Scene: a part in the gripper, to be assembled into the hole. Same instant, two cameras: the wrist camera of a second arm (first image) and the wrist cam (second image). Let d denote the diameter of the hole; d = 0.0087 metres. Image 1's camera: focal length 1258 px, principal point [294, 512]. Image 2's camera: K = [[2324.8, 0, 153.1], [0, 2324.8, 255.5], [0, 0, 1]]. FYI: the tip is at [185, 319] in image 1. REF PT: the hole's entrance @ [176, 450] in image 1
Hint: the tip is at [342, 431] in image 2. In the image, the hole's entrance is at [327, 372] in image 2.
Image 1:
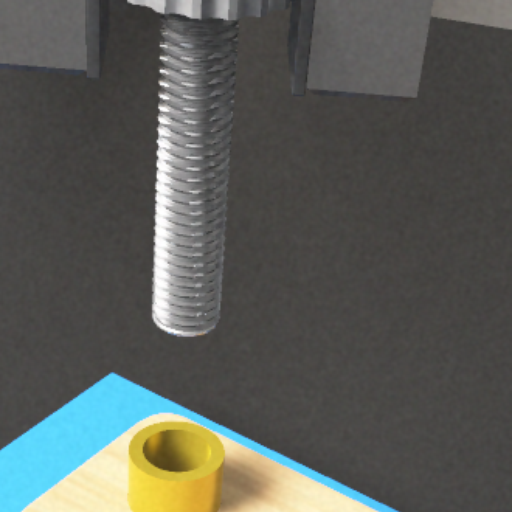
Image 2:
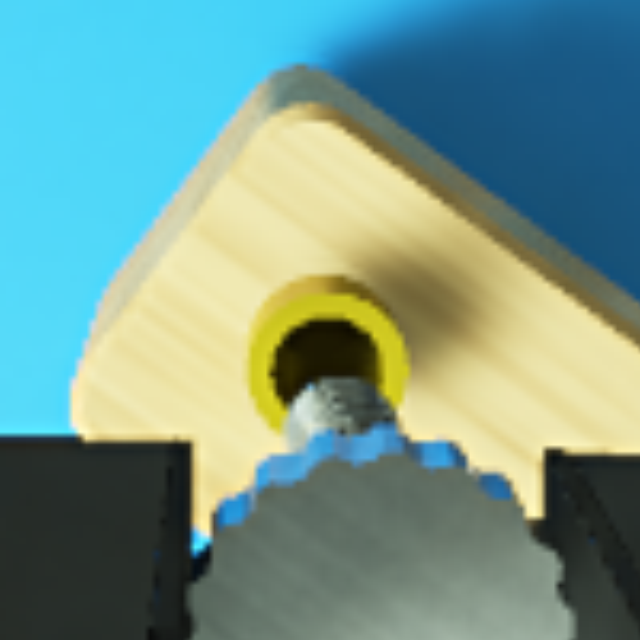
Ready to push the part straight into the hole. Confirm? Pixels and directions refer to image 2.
Yes. It's lined up and straight, so push it straight in.
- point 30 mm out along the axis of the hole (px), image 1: [187, 241]
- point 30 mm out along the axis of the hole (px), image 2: [344, 471]
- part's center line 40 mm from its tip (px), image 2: [374, 616]
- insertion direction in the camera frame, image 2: [0.04, -0.16, 0.99]
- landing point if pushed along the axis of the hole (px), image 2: [331, 370]
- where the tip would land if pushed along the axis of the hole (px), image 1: [179, 449]
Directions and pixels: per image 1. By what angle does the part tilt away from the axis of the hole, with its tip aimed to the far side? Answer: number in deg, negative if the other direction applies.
0
